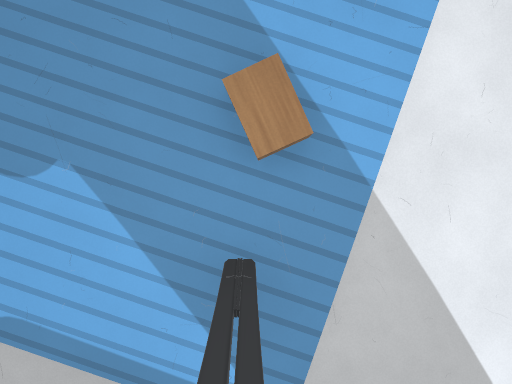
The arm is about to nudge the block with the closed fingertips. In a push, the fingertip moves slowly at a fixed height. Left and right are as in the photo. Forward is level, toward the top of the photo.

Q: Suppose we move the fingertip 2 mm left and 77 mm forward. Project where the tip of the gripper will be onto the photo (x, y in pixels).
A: (235, 80)

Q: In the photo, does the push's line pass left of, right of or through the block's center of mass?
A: Left of it

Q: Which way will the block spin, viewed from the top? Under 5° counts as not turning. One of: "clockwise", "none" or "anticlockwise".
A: clockwise
